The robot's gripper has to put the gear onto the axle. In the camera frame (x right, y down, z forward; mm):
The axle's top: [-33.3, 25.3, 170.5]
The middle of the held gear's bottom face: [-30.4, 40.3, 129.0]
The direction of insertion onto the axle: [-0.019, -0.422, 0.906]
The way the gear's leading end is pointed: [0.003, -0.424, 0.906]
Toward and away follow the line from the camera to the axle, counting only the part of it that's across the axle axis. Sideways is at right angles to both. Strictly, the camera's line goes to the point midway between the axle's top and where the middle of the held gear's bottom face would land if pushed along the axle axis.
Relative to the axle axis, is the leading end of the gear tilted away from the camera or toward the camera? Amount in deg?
0°

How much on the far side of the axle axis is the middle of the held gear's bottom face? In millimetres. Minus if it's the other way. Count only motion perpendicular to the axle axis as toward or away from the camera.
-4.4

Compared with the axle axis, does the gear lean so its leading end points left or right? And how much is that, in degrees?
right, 1°

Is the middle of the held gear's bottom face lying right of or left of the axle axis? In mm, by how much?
right, 0.8 mm
